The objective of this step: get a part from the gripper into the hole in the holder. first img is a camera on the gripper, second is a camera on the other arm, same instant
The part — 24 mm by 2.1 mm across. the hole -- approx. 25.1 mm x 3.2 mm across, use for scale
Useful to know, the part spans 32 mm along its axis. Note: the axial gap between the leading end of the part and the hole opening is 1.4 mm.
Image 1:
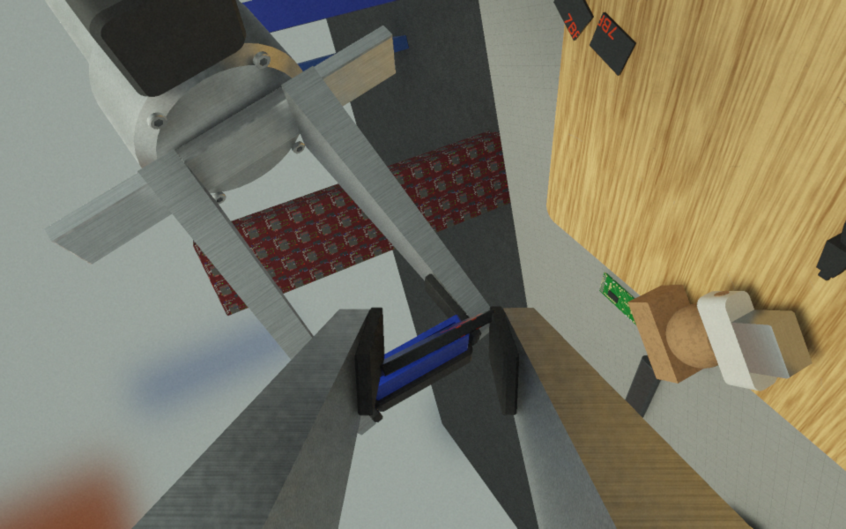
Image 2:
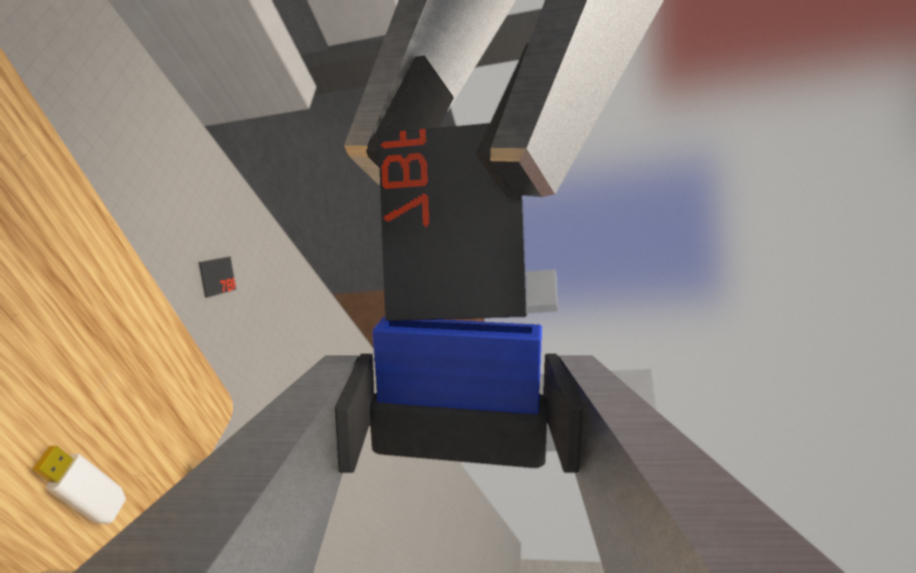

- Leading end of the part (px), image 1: [415, 348]
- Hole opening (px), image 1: [414, 351]
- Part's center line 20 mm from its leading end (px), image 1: [429, 344]
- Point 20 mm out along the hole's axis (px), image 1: [408, 325]
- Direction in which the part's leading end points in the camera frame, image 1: [-0.17, 0.20, 0.97]
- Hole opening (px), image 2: [457, 326]
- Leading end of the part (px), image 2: [455, 318]
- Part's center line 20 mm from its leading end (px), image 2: [450, 199]
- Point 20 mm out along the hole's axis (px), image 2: [455, 208]
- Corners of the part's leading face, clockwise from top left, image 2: [385, 321], [389, 320], [527, 316], [526, 317]
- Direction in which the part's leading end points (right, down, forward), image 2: [0.04, 1.00, 0.01]
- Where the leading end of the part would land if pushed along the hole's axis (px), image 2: [455, 326]
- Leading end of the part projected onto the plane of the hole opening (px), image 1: [415, 349]

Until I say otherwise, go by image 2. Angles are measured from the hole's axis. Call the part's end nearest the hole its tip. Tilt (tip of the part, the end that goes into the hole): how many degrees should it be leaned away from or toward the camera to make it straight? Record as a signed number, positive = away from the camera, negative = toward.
18°

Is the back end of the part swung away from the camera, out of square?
Yes

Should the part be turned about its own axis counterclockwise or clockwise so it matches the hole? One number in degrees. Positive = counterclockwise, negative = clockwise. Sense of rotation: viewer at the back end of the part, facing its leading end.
2

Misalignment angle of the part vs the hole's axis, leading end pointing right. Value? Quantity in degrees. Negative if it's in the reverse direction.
1

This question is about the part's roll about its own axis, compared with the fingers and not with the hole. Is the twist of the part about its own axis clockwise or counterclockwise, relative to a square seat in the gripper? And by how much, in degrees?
27 deg counterclockwise

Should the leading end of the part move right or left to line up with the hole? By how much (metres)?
0.000 m
